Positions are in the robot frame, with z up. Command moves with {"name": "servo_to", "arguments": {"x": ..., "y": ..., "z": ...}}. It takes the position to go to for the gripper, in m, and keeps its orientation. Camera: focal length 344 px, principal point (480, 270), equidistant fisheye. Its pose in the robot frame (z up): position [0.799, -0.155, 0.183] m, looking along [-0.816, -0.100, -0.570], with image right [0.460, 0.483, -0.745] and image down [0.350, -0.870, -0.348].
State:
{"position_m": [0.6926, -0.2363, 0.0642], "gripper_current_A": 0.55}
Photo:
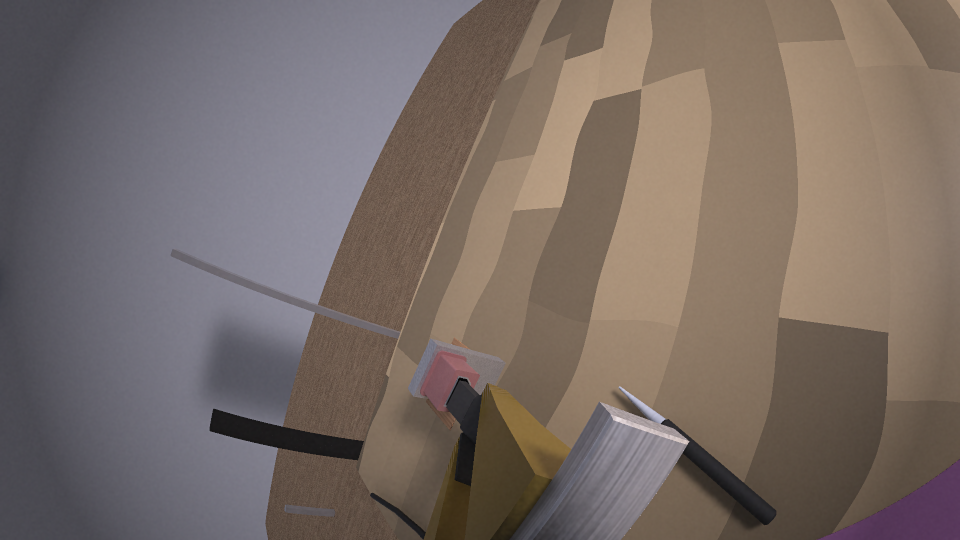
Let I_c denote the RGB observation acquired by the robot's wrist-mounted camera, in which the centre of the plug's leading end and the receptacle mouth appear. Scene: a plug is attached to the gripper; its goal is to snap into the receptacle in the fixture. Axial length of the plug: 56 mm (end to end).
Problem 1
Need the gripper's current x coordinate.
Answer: 0.6926 m
